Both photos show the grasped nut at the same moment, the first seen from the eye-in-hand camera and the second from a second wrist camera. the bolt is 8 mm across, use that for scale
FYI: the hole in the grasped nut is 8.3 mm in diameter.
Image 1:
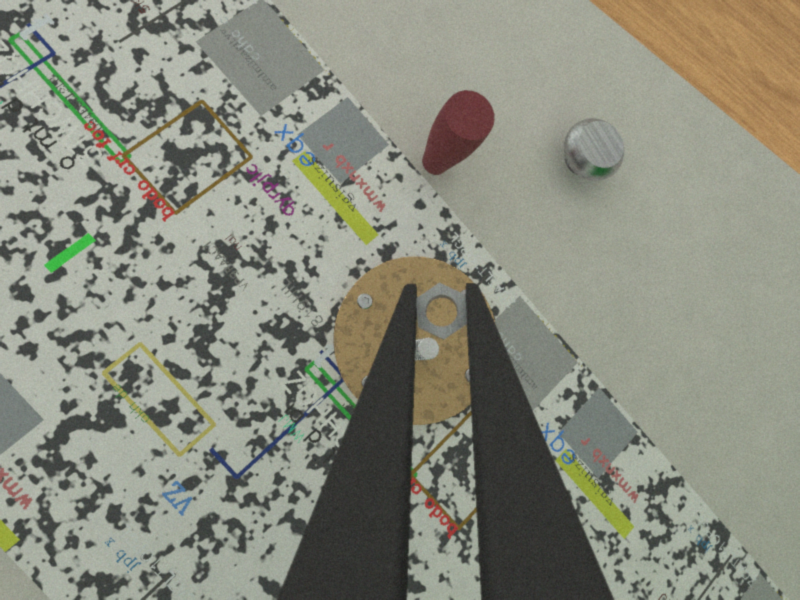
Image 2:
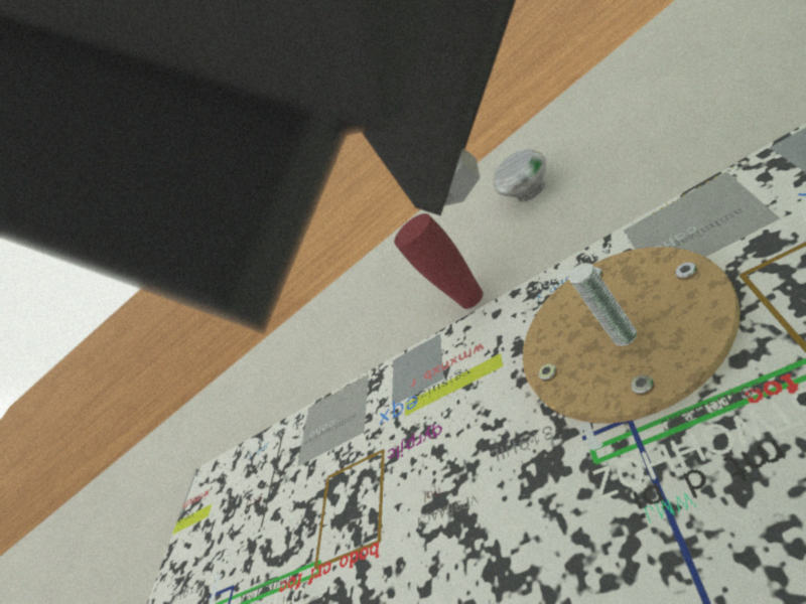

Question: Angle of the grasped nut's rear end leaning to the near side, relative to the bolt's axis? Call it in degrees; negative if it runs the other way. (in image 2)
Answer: 11

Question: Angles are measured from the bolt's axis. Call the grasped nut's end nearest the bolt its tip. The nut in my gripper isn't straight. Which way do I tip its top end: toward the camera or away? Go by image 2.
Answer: Away from the camera.

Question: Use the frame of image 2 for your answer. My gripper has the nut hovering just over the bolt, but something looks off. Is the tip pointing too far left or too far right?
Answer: Too far right.

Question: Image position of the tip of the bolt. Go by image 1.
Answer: (428, 348)

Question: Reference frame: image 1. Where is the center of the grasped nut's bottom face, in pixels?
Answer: (441, 312)

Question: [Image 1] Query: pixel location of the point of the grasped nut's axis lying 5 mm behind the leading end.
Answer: (441, 311)

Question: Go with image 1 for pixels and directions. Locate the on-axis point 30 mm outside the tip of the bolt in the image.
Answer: (455, 345)

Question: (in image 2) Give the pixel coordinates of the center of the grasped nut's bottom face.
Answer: (460, 183)

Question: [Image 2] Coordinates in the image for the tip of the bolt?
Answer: (580, 272)

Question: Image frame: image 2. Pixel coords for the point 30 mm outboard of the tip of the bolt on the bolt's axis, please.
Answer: (529, 198)

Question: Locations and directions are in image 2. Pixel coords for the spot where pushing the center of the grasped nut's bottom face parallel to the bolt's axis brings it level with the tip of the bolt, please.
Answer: (545, 294)

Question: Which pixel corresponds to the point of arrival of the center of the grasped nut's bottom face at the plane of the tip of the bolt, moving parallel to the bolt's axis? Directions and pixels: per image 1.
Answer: (404, 325)
